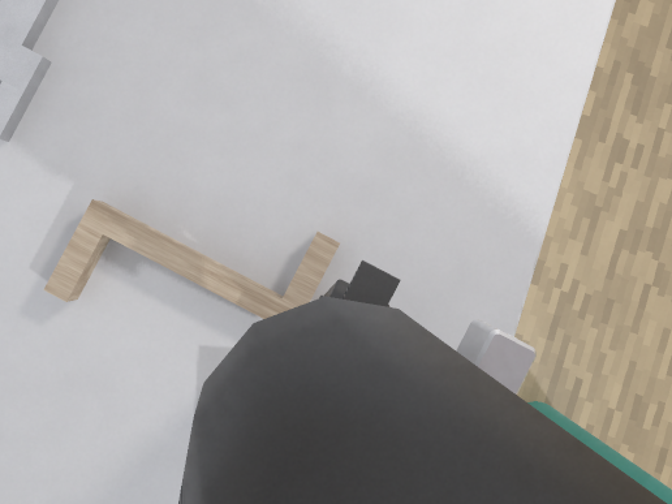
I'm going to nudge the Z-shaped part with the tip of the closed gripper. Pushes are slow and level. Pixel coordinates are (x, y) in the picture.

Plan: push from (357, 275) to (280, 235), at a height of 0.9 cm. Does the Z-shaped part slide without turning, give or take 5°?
No.
